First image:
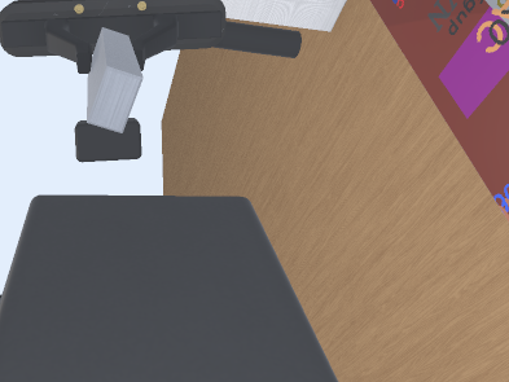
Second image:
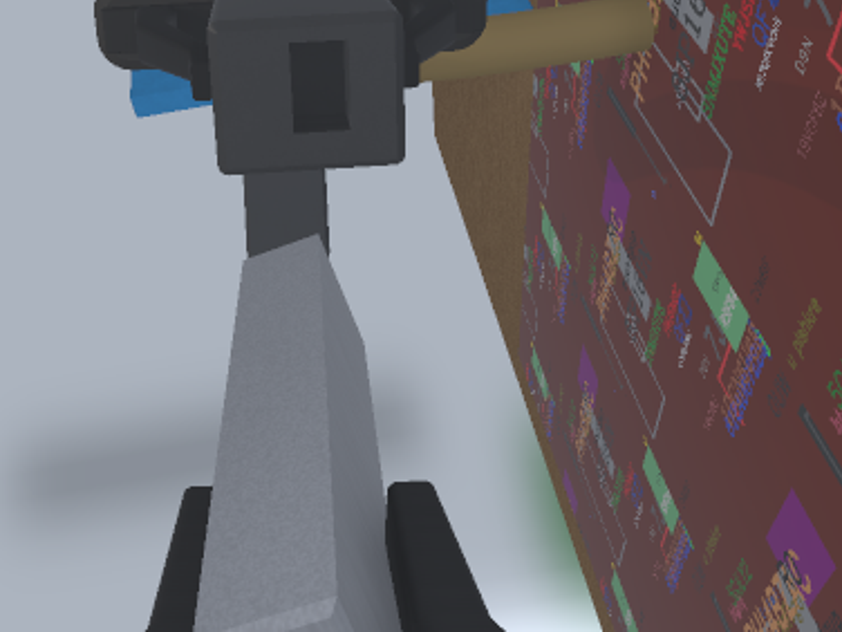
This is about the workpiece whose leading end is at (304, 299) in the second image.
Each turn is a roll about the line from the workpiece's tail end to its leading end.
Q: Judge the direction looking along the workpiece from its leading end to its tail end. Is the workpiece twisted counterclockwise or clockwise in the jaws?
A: Clockwise
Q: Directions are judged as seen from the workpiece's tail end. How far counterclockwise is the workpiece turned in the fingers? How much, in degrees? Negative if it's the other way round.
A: 21.9
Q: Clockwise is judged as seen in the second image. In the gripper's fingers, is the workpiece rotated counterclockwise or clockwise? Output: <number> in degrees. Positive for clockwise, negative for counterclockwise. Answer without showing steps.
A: -21.9
